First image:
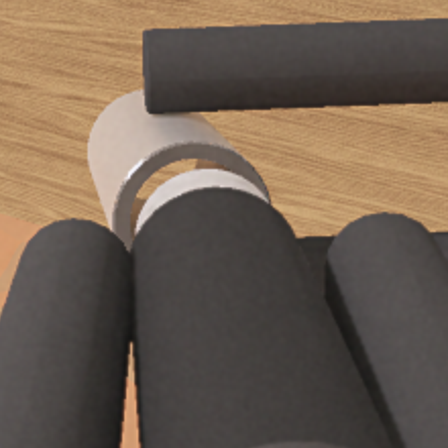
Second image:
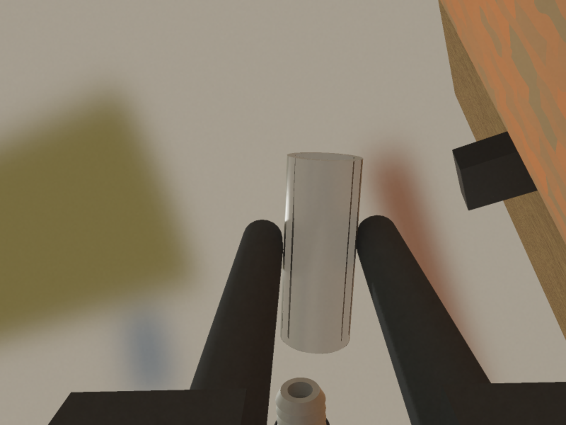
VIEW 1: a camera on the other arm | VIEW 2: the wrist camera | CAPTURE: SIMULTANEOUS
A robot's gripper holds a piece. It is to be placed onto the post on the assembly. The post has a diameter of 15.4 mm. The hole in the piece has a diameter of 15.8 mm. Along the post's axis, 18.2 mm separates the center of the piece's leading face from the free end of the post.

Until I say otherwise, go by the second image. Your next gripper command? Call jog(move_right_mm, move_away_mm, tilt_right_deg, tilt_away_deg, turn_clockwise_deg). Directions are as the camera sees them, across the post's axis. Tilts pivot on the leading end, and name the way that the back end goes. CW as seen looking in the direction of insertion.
jog(-5.0, 0.1, -5, -4, 0)
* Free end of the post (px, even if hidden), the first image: (204, 228)
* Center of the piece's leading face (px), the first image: (193, 221)
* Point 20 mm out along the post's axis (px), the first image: (191, 179)
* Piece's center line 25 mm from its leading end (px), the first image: (169, 183)
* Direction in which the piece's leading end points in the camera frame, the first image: [0.08, 0.19, -0.98]
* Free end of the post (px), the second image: (300, 389)
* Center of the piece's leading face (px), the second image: (314, 336)
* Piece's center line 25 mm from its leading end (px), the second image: (319, 254)
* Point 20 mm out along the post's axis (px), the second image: (297, 331)
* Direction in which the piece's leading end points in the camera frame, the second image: [-0.04, 0.97, 0.23]
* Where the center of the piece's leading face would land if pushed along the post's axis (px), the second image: (316, 389)
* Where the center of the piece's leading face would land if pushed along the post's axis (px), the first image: (204, 271)
